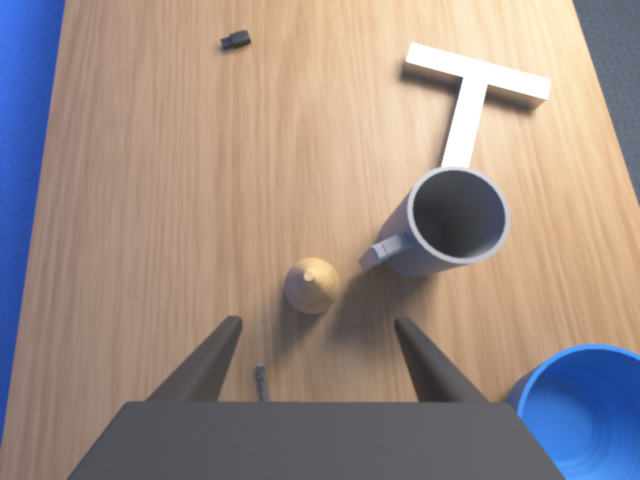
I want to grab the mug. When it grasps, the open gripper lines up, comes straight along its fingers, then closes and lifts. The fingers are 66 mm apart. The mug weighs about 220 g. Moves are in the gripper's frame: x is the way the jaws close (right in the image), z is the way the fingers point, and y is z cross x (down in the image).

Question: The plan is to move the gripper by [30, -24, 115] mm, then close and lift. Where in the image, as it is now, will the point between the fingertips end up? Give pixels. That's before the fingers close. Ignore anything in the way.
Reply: [357, 213]

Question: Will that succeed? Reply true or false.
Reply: false

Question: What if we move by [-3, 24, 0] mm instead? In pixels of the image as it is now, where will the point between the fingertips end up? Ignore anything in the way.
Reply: [312, 368]

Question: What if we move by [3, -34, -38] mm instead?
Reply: [328, 295]

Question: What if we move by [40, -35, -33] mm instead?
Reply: [457, 286]

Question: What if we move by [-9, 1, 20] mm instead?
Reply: [300, 301]

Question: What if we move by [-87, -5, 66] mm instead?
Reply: [184, 257]

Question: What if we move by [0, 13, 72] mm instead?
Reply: [318, 278]

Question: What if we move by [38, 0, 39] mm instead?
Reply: [386, 283]

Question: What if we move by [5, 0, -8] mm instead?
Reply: [330, 334]
